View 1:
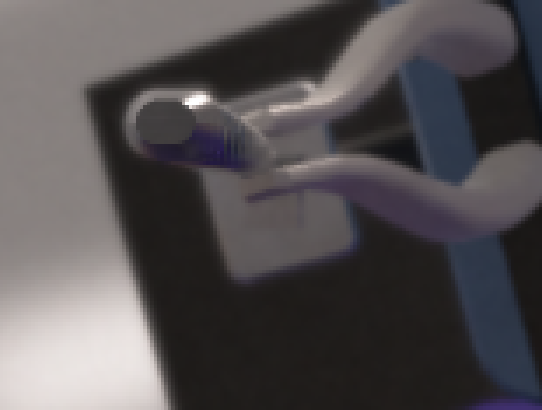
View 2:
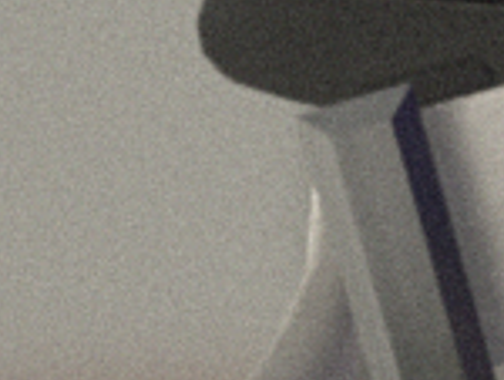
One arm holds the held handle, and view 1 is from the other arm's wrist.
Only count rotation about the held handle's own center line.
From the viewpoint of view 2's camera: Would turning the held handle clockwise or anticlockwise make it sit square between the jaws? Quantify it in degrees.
clockwise, 16 degrees
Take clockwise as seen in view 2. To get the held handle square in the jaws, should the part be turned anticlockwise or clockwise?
clockwise
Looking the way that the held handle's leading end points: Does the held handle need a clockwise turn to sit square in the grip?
yes
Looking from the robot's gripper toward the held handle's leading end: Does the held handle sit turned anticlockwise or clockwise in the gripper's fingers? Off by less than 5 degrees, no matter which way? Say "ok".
anticlockwise
